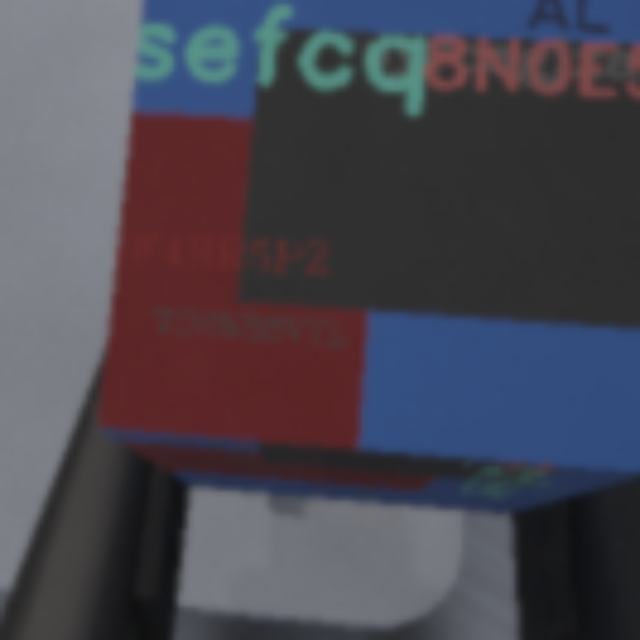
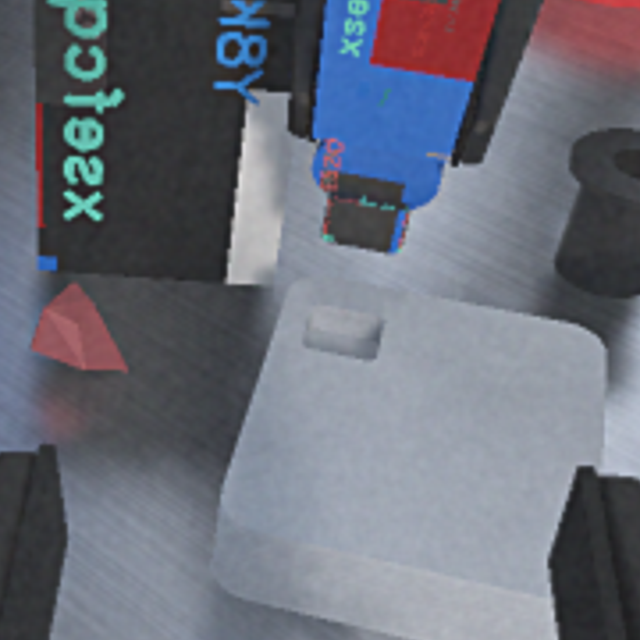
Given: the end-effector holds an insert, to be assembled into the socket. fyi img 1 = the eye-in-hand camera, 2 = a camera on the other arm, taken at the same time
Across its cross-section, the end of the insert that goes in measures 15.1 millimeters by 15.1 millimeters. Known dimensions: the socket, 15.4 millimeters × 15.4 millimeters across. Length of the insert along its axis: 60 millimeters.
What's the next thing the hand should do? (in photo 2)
It's lined up and straight, so push it straight in.
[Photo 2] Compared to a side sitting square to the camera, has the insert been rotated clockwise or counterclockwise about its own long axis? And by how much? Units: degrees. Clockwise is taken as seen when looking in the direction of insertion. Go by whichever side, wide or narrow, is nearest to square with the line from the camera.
1.9° clockwise
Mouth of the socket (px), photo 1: (341, 449)
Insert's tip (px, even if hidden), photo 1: (348, 411)
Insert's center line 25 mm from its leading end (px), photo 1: (358, 354)
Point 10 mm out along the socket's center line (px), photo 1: (343, 435)
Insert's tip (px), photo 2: (365, 228)
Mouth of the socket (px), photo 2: (343, 332)
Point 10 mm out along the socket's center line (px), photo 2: (352, 291)
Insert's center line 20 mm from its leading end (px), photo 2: (385, 130)
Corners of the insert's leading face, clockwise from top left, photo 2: (334, 201), (407, 215), (398, 255), (321, 241)
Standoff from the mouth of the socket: 24.6 mm
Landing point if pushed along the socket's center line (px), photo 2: (343, 331)
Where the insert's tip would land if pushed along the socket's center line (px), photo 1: (341, 450)
